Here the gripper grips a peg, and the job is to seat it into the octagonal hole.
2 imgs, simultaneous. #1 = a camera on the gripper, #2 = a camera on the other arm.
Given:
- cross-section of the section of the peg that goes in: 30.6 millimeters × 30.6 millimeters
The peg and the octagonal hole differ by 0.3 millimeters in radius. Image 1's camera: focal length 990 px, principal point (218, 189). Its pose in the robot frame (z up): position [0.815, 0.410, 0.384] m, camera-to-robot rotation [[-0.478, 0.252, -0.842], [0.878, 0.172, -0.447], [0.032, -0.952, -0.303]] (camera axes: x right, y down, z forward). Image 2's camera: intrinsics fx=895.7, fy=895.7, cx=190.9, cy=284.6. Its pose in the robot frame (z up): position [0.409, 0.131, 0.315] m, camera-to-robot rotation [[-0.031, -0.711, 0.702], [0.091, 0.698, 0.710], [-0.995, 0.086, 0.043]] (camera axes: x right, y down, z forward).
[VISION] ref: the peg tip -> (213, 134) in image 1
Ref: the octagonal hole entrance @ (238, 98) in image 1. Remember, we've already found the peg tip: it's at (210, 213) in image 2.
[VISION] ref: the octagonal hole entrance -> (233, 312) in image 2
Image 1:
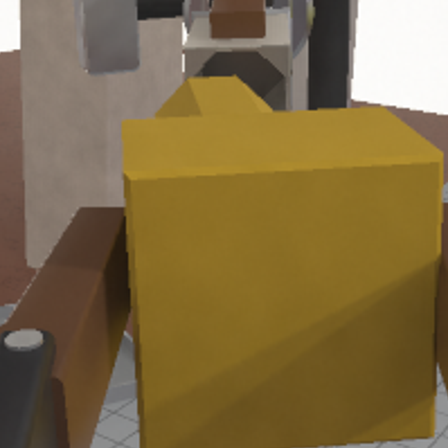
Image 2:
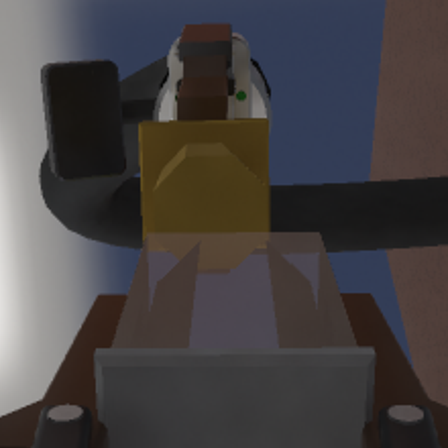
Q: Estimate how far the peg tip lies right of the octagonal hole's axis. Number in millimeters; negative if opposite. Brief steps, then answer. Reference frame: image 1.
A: Tip at (213, 134), octagonal hole at (238, 98)
Gap along the axis ≈ 61.5 mm
Pushed straight in, it lands at (223, 81)
Its miss has a component of 14.9 px left
Scale that way ≈ 3.09 px/mm
Offset = 14.9 / 3.09 = 4.8 mm
=> -4.8
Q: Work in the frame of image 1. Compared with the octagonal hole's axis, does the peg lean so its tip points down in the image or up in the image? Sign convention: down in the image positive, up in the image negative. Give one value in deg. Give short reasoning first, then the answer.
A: Tip at (213, 134)
50 mm back along its center line: (235, 186)
If it were straight, that would be at (202, 198)
The difference has a component of 11.9 px up in the image
At about 4.37 px/mm, that's 11.9 / 4.37 = 2.7 mm
Its rear end leans asin(2.7 / 50) = 3° that way, so its tip points down in the image
=> +3
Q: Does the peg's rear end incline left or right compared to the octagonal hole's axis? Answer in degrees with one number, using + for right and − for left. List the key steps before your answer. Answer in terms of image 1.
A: Tip at (213, 134)
50 mm back along its center line: (235, 186)
If it were straight, that would be at (202, 198)
The difference has a component of 33.2 px right
At about 4.63 px/mm, that's 33.2 / 4.63 = 7.2 mm
Its rear end leans asin(7.2 / 50) = 8° that way, so its tip points left
=> +8
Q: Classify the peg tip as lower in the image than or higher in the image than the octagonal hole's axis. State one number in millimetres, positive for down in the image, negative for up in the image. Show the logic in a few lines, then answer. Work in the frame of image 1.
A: Tip at (213, 134), octagonal hole at (238, 98)
Gap along the axis ≈ 61.5 mm
Pushed straight in, it lands at (223, 81)
Its miss has a component of 17.3 px up in the image
Scale that way ≈ 3.02 px/mm
Offset = 17.3 / 3.02 = 5.7 mm
=> -5.7
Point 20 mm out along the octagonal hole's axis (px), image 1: (236, 114)
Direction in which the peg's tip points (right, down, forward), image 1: [-0.10, -0.28, 0.96]
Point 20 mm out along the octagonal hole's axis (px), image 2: (233, 280)
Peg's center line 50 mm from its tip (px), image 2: (207, 195)
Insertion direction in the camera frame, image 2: [-0.04, 0.34, -0.94]
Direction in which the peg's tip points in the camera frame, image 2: [0.00, 0.19, -0.98]
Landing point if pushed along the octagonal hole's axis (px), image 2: (204, 291)
